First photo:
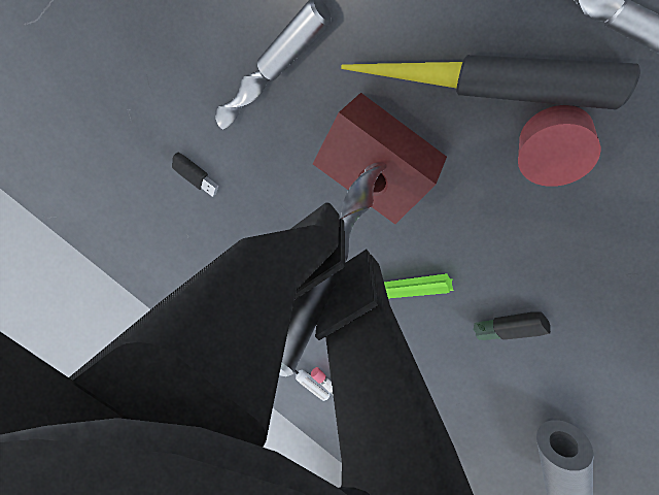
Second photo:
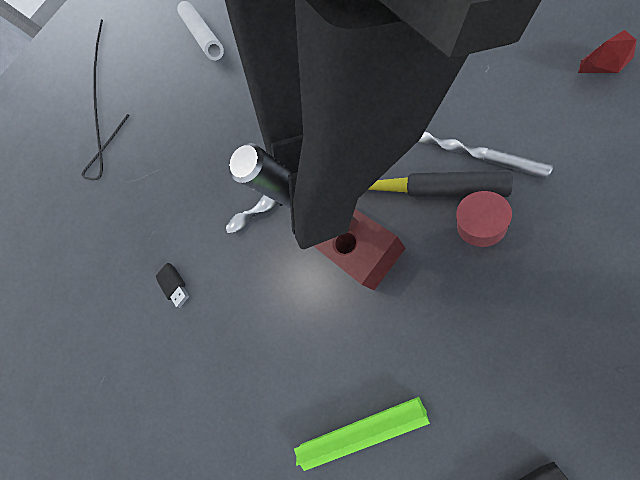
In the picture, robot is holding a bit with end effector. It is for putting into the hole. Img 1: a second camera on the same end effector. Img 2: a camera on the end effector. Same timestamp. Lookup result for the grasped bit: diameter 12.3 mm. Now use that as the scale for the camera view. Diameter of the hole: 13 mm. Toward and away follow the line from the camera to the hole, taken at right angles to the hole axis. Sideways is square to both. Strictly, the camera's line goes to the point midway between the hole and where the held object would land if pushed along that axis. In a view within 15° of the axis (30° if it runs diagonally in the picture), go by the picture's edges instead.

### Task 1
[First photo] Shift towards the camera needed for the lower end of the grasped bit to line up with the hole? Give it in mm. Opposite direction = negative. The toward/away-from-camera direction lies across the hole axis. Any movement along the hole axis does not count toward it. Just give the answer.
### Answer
-9

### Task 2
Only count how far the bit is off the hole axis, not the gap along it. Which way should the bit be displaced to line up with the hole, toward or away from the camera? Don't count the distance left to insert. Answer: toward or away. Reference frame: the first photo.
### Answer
away

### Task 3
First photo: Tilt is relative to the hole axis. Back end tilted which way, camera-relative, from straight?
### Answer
Away from the camera.

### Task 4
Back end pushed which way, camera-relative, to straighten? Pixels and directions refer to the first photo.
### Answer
Toward the camera.
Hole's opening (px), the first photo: (372, 182)
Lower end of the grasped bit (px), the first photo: (375, 168)
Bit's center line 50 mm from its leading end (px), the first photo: (335, 246)
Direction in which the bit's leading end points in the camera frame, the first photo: [0.38, -0.72, 0.58]
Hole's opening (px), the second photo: (344, 242)
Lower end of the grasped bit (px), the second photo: (349, 226)
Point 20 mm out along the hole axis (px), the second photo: (331, 232)
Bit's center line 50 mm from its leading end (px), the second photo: (312, 203)
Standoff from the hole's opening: 2 mm
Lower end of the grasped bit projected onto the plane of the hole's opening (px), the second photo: (350, 227)
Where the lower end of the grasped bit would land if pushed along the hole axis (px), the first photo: (376, 166)

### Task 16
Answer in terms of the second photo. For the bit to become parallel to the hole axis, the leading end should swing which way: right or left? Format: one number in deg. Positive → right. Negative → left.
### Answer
1

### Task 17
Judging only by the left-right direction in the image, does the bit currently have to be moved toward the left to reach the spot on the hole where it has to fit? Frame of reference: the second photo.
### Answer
Yes

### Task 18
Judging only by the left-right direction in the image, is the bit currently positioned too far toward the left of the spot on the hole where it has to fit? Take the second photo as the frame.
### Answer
No
